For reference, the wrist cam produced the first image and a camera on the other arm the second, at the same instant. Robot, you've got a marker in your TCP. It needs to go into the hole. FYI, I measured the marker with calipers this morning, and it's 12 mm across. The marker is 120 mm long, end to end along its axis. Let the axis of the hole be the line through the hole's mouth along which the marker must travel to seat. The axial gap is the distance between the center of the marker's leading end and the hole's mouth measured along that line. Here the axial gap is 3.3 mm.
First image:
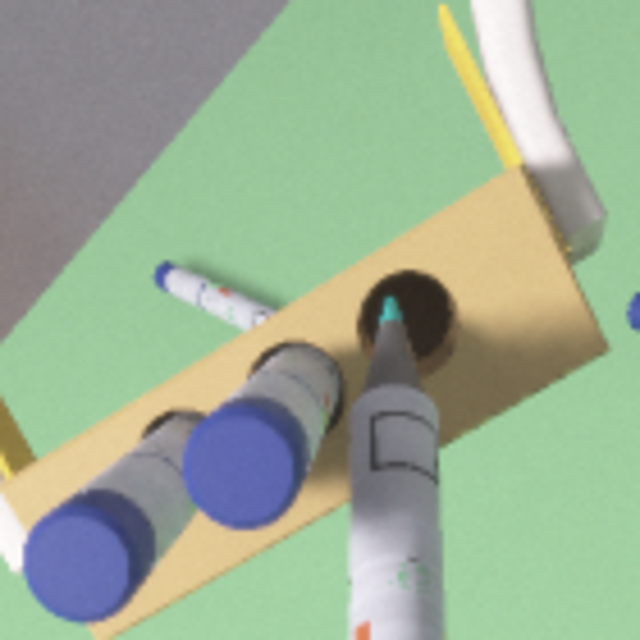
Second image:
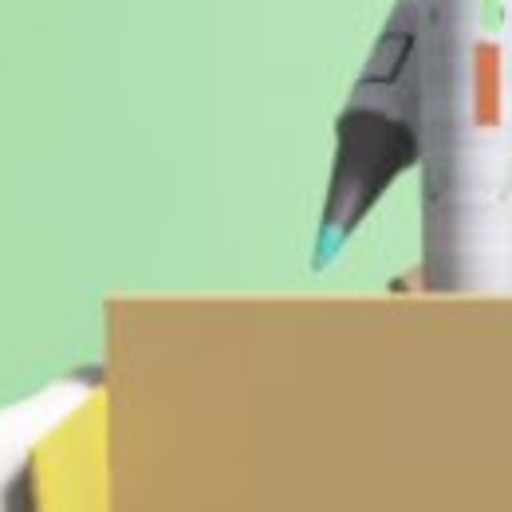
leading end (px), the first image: (391, 300)
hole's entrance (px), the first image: (408, 326)
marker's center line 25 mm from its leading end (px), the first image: (393, 432)
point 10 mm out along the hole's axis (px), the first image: (409, 329)
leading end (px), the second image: (316, 267)
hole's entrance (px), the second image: (317, 294)
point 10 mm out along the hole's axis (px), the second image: (316, 215)
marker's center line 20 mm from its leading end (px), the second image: (370, 153)
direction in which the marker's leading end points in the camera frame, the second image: [-0.30, 0.82, -0.50]
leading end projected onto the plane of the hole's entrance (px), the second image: (317, 293)
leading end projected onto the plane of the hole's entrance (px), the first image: (391, 300)
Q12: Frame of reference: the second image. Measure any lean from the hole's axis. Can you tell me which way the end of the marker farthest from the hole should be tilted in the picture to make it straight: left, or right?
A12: Left
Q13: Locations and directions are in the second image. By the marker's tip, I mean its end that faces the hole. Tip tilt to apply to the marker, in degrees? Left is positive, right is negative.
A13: -21°
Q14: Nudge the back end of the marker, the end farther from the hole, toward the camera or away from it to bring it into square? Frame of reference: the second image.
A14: Toward the camera
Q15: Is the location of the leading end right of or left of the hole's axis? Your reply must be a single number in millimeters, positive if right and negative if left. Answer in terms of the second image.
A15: 0.0
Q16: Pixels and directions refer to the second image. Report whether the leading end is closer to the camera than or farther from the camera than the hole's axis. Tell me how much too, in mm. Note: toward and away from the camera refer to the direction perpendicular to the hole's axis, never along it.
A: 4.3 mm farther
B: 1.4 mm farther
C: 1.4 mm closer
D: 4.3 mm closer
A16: D
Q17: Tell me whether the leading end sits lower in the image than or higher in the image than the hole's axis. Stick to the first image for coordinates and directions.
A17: higher
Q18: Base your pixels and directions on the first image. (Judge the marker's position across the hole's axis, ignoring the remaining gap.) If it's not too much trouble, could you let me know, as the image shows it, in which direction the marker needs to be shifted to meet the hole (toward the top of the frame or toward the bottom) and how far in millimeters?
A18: Toward the bottom of the frame, 3.5 mm
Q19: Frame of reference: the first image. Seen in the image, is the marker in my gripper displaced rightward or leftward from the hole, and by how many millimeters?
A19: Leftward, 2.6 mm
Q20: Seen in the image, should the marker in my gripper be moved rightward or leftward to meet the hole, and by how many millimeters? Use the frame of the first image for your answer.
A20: Rightward, 2.6 mm
